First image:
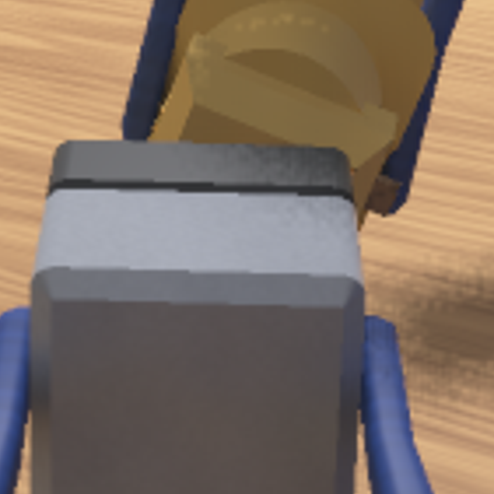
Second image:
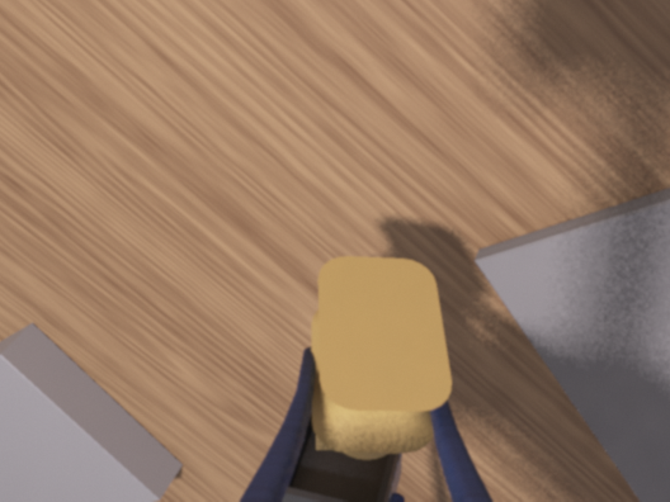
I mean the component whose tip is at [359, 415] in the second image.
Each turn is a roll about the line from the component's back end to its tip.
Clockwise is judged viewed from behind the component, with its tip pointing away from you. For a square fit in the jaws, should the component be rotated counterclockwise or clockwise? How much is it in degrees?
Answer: clockwise, 5°

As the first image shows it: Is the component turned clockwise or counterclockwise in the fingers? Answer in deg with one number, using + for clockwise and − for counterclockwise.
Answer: 5

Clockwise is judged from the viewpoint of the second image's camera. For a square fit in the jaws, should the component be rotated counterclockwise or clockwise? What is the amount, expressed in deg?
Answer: clockwise, 5°
